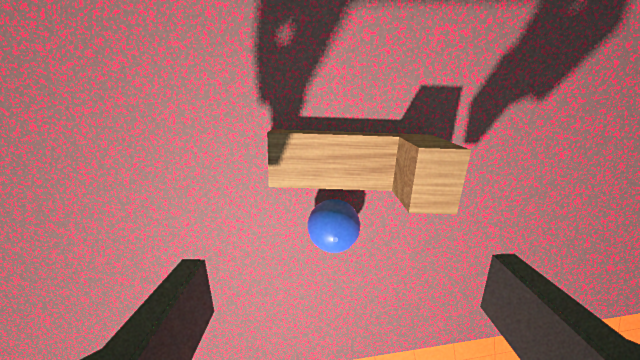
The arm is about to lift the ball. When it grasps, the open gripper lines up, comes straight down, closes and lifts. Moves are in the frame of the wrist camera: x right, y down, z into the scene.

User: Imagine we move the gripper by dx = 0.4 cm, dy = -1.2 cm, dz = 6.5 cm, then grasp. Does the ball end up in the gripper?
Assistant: Yes.
